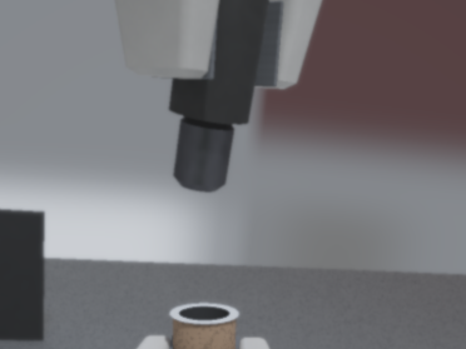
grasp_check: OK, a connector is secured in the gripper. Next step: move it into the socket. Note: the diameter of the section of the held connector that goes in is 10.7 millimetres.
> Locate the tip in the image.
(198,187)
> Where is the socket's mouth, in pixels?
(204,313)
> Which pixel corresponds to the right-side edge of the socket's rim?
(230,313)
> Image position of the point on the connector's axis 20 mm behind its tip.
(213,83)
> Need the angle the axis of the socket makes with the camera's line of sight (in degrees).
73
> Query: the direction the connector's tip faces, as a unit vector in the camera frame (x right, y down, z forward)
[-0.17, 0.89, 0.42]
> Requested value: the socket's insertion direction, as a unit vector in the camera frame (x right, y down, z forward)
[-0.02, 0.95, 0.33]
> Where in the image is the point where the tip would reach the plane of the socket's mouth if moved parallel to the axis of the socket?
(198,318)
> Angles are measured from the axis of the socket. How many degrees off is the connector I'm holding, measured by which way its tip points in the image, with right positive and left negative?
-8°
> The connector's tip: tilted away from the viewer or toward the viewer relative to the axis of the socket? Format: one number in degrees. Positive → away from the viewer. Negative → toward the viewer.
6
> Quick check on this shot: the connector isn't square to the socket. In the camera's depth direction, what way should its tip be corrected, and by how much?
Toward the camera, 6°
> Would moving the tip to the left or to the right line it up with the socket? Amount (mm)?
1.3 mm right
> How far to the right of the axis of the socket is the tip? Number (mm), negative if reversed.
-1.3
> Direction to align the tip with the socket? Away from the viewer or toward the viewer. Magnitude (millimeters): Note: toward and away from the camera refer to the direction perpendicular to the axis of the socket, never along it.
3.8 mm away
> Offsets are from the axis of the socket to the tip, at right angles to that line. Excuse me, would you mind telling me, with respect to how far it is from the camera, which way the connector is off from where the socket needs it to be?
Too near the camera
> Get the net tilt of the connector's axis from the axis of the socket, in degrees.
10
